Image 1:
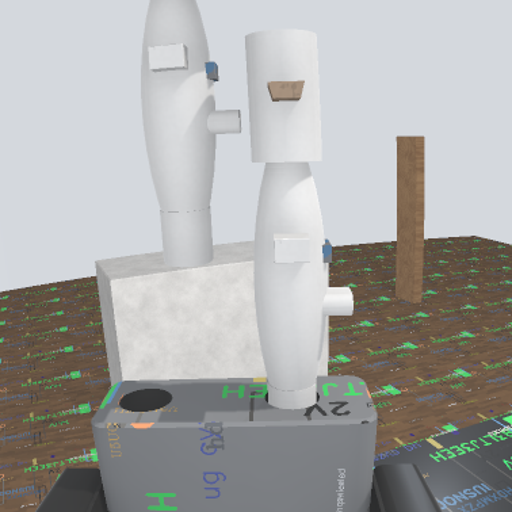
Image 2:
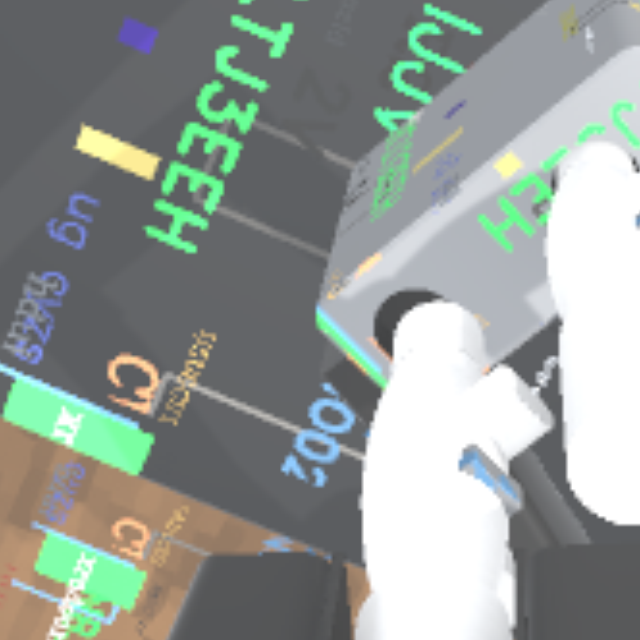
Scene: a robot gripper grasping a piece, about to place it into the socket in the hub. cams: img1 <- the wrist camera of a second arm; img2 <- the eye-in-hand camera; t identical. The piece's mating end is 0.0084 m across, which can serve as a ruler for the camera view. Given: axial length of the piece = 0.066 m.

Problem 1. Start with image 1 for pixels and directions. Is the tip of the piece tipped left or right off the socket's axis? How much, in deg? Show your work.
Tip at x=188, y=261
30 mm back along its center line: x=177, y=84
If it were straight, that would be at x=176, y=84
The difference has a component of 0.4 px right
At about 6.22 px/mm, that's 0.4 / 6.22 = 0.1 mm
Its rear end leans asin(0.1 / 30) = 0° that way
Answer: 0 degrees
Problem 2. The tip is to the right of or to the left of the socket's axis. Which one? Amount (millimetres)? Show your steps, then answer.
Tip at x=188, y=261, socket at x=145, y=399
Gap along the axis ≈ 23.5 mm
Pushed straight in, it lands at x=198, y=387
Its miss has a component of 54.0 px right
Scale that way ≈ 5.51 px/mm
Offset = 54.0 / 5.51 = 9.8 mm
Answer: 9.8 mm right
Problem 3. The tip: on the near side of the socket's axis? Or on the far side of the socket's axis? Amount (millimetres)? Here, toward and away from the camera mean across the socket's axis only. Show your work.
Image 1: tip at x=188, y=261, socket at x=145, y=399
Image 2: tip at x=438, y=339, socket at x=416, y=328
Let g be the gap along the axis, d the offset away from image 1's camera, and s the offset to the right in image 1
s ≈ 9.8 mm
In image 1 it looks 22.4 mm out along the axis: 0.91 g + 0.42 d - 0.02 s = 22.4
In image 2 it looks 2.2 mm across the axis (right is positive): -0.86 d + 0.5 s = 2.2
Solving: g = 23.4 mm, d = 3.1 mm
Answer: 3.1 mm to the far side
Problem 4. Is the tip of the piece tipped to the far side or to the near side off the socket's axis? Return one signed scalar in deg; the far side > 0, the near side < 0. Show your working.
Tip at x=188, y=261
30 mm back along its center line: x=177, y=84
If it were straight, that would be at x=176, y=84
The difference has a component of 0.8 px to the near side
At about 0.76 px/mm, that's 0.8 / 0.76 = 1.1 mm
Its rear end leans asin(1.1 / 30) = 2° that way, so its tip points to the far side
Answer: 2
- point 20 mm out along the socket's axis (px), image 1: x=133, y=291
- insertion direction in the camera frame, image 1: [0.06, 0.92, 0.40]
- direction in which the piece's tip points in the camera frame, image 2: [0.02, -0.41, 0.91]
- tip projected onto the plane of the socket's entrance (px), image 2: x=446, y=246
